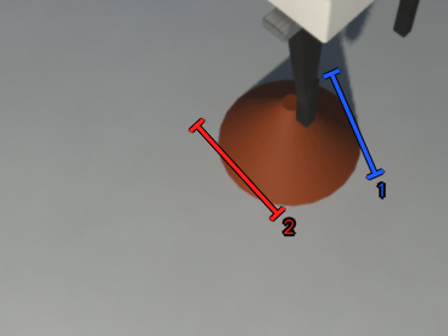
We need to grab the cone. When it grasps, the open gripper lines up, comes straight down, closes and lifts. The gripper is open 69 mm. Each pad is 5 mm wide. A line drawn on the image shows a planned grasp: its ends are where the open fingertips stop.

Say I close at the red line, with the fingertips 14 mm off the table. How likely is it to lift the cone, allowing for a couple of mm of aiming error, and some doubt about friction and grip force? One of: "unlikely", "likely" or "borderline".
unlikely
